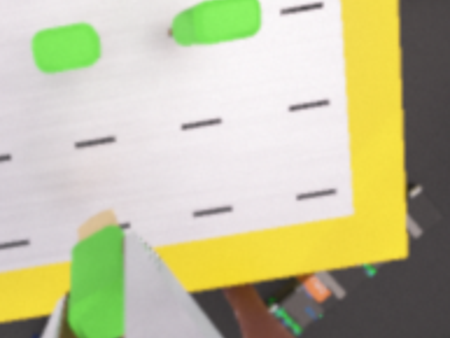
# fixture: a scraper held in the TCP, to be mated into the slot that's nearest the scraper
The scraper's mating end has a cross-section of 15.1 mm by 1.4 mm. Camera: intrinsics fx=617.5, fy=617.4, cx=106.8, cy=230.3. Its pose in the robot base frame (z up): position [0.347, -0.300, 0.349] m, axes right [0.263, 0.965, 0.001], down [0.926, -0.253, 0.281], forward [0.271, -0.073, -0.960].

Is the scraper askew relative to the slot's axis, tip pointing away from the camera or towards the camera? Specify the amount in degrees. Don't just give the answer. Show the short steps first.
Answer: If it were straight, the scraper would be seen about 15° from end-on
It's seen about 11° from end-on
Its back end leans 15 - 11 = 4° towards the camera, so its tip points away from the camera
So: 4° away
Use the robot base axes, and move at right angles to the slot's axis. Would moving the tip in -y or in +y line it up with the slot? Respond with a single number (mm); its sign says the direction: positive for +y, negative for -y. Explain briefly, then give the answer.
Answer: Move right ≈ 6.2 mm, along [0.28, 0.96, 0.00]
Move away from the camera ≈ 9.0 mm, along [0.96, -0.28, 0.00]
y: 6.2 × 0.96 + 9.0 × -0.28 = 3.4 mm
So: 3.4
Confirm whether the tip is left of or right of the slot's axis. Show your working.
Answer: Tip at (95, 215), slot at (110, 228)
Gap along the axis ≈ 13.7 mm
Pushed straight in, it lands at (95, 206)
Its miss has a component of 15.2 px left
Scale that way ≈ 2.46 px/mm
Offset = 15.2 / 2.46 = 6.2 mm
So: left
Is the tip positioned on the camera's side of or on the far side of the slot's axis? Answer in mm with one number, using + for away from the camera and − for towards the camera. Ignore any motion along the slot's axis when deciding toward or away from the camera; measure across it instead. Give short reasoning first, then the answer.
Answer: Tip at (95, 215), slot at (110, 228)
Gap along the axis ≈ 13.7 mm
Pushed straight in, it lands at (95, 206)
Its miss has a component of 21.5 px towards the camera
Scale that way ≈ 2.37 px/mm
Offset = 21.5 / 2.37 = 9.1 mm
So: -9.1
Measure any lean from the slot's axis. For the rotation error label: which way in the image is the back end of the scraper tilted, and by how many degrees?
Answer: Right, 3°
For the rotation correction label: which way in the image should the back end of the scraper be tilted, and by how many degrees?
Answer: Left, 3°
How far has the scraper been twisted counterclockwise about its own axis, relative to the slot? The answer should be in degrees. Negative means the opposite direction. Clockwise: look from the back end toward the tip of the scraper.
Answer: 20
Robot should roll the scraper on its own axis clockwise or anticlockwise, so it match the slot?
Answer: clockwise
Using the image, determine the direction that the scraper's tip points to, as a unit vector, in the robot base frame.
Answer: [0.05, -0.06, -1.00]
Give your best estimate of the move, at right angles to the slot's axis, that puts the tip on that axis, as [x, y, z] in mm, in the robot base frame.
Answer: [10.4, 3.4, 0.0]
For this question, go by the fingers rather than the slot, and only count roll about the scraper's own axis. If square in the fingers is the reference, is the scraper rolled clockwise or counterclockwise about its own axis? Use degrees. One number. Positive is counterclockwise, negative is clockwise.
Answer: -15
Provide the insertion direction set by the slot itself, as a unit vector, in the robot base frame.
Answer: [0.00, 0.00, -1.00]
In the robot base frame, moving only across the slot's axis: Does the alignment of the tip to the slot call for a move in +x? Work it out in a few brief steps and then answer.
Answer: Move right ≈ 6.2 mm, along [0.28, 0.96, 0.00]
Move away from the camera ≈ 9.0 mm, along [0.96, -0.28, 0.00]
x: 6.2 × 0.28 + 9.0 × 0.96 = 10.4 mm
So: yes
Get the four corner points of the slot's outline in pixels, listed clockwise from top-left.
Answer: (90, 228), (129, 222), (130, 228), (91, 234)
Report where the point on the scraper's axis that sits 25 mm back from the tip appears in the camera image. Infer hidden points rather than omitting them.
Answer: (97, 229)
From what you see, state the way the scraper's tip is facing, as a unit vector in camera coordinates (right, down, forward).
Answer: [-0.05, -0.22, 0.98]
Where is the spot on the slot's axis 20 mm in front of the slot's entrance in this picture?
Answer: (111, 243)
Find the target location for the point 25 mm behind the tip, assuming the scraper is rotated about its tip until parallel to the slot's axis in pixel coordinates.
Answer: (94, 234)
